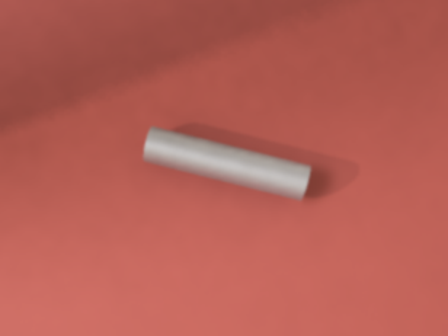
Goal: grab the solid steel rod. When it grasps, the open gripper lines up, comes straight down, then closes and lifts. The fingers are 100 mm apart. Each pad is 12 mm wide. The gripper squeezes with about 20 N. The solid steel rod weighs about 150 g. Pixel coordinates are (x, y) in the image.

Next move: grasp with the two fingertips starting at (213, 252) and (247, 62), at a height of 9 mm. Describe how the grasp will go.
It's held firmly, and lifts cleanly.
